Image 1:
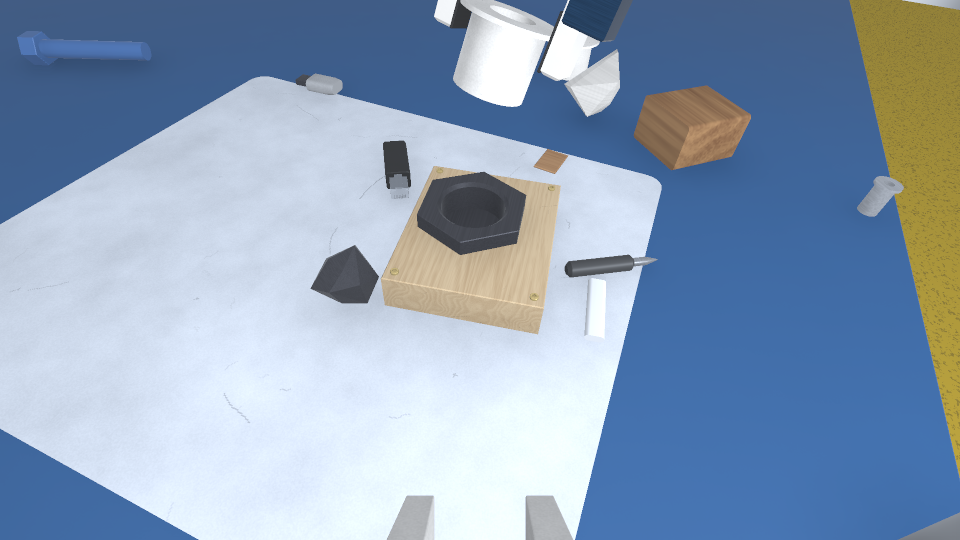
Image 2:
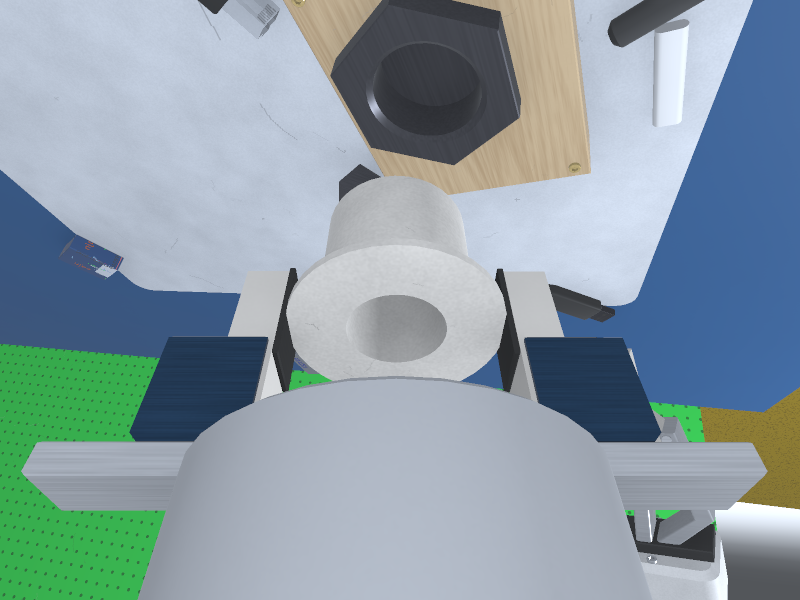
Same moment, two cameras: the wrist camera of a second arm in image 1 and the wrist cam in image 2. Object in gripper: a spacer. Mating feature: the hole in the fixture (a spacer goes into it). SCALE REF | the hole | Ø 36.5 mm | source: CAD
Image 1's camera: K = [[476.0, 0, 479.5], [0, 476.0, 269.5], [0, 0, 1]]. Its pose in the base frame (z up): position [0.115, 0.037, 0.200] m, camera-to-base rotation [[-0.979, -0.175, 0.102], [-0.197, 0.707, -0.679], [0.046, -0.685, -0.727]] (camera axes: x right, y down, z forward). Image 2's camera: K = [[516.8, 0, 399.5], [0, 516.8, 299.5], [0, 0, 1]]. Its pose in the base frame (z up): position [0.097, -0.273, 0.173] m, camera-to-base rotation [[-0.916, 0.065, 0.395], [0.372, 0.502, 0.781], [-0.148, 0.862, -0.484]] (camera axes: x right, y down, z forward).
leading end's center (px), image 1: (488, 89)
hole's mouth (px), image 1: (473, 203)
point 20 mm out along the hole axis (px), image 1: (474, 174)
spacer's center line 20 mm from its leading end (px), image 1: (502, 46)
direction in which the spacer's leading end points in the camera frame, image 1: [-0.32, 0.75, 0.58]
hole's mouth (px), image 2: (425, 97)
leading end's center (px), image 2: (396, 234)
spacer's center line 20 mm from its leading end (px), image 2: (396, 287)
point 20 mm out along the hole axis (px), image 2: (417, 140)
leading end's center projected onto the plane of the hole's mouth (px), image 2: (426, 75)
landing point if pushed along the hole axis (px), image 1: (481, 196)
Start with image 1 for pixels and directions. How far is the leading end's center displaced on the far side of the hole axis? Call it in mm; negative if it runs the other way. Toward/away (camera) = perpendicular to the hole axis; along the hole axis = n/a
7.4
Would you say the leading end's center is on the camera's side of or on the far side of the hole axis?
far side
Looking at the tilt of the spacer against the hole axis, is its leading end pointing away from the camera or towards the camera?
towards
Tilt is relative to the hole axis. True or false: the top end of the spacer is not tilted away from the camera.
False
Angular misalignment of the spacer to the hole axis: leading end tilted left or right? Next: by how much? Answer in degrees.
15.5 deg left
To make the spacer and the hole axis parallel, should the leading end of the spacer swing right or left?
right
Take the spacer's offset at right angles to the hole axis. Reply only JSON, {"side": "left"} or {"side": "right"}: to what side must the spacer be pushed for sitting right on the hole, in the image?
{"side": "left"}
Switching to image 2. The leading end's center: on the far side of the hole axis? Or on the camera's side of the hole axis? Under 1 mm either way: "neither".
camera's side
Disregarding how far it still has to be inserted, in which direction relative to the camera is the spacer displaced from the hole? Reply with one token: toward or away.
toward
